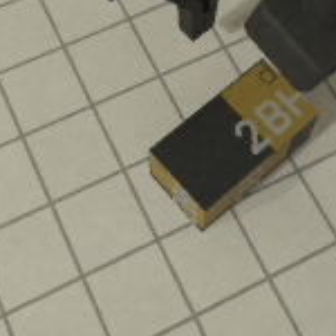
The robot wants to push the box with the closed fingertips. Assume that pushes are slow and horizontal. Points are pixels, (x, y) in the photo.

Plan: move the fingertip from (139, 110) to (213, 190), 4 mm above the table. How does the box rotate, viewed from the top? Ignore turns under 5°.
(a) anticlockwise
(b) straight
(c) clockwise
a
